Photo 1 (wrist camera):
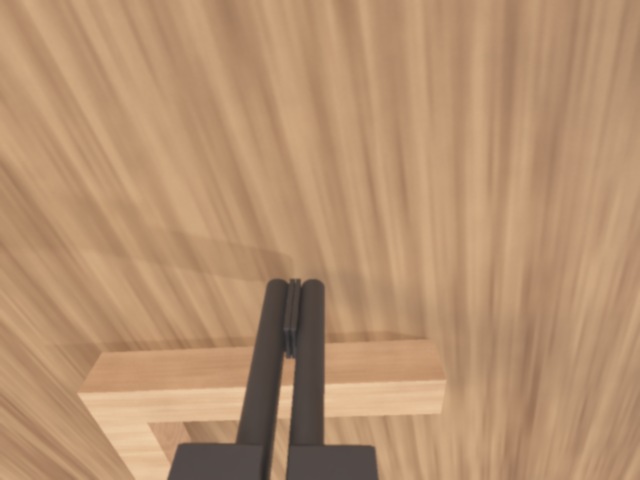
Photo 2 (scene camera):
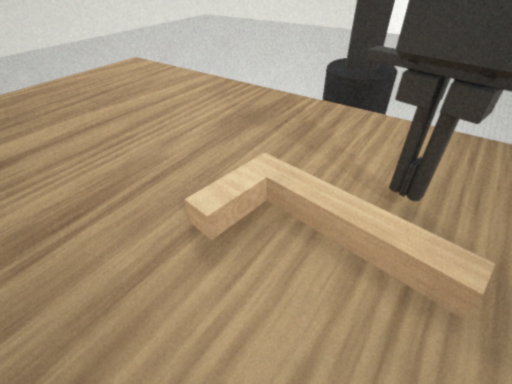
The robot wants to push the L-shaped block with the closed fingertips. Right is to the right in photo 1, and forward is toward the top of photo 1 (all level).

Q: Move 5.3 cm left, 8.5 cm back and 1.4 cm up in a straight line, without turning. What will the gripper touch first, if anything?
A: The L-shaped block
